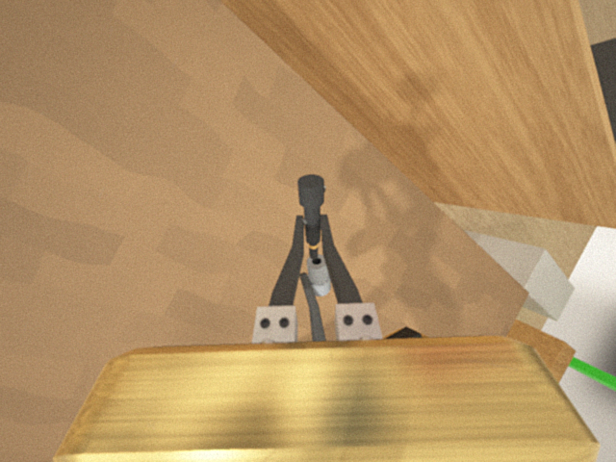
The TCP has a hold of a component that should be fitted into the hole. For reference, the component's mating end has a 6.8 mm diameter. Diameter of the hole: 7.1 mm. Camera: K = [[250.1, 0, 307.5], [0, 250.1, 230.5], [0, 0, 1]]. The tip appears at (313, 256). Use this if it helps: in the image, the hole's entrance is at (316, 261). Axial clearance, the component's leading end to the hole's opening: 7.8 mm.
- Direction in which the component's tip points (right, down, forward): [0.04, 0.75, 0.66]
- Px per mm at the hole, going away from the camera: 0.9
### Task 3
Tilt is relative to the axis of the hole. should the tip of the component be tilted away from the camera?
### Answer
no
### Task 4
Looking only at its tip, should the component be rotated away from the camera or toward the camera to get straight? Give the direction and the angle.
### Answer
Toward the camera, 2°
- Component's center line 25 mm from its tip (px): (312, 231)
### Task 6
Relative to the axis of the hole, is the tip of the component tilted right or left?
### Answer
Left
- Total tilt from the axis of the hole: 4°
